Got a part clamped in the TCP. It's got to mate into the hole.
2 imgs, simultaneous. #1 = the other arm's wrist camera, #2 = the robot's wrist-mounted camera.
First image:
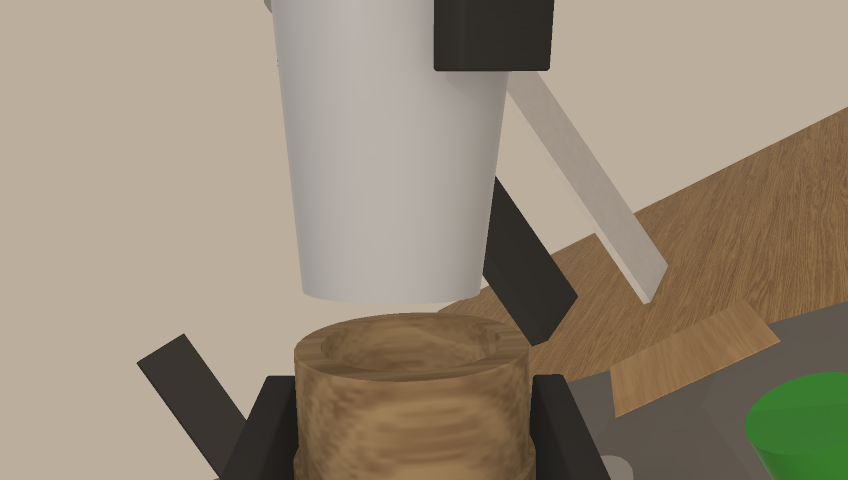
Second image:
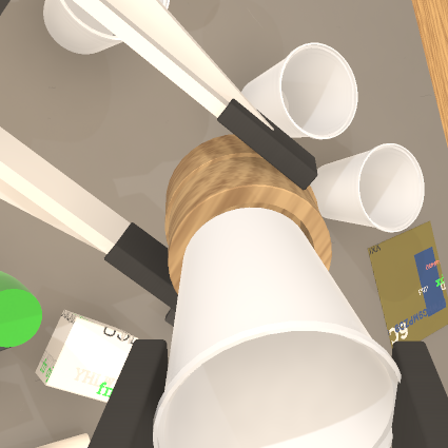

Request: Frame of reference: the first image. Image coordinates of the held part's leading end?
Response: (392, 289)

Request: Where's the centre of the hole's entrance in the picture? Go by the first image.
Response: (411, 340)

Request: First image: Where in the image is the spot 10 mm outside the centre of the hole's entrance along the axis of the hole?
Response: (410, 301)

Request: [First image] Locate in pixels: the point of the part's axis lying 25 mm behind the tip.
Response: (393, 183)

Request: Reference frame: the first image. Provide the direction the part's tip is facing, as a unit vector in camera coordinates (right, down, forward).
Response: [-0.02, 1.00, 0.06]

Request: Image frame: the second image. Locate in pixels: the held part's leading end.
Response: (247, 263)

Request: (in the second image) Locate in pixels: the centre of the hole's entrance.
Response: (252, 260)

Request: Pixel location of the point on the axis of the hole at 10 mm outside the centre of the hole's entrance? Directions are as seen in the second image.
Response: (255, 275)

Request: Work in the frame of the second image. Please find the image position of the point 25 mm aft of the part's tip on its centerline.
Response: (258, 312)

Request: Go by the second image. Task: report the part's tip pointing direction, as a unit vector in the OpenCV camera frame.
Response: [-0.18, -0.46, 0.87]

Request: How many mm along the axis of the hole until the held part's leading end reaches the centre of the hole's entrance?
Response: 15 mm

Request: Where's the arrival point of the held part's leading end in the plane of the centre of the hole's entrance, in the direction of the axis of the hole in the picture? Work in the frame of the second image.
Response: (242, 241)

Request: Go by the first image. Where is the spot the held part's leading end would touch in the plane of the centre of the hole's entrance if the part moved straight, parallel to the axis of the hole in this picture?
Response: (394, 349)

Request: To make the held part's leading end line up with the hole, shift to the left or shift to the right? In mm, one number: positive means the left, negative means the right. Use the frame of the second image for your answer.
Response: -2

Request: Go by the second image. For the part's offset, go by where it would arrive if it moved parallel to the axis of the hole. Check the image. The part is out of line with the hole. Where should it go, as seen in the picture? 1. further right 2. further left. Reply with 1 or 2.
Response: 1

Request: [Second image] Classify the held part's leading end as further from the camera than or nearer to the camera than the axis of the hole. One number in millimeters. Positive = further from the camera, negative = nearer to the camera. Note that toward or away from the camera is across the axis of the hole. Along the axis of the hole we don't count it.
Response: -8

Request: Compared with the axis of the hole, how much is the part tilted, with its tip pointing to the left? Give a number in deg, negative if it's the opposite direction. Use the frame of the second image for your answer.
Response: 0.1

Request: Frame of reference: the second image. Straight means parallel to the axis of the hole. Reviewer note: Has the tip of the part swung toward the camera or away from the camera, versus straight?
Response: The tip has swung 4.0° toward the camera.

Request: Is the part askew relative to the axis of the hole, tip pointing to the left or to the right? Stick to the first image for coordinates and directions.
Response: left

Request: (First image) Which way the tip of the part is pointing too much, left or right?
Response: It points too much to the left.

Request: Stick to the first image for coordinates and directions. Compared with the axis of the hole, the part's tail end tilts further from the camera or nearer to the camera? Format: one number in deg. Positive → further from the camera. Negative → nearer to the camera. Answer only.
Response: 3.1
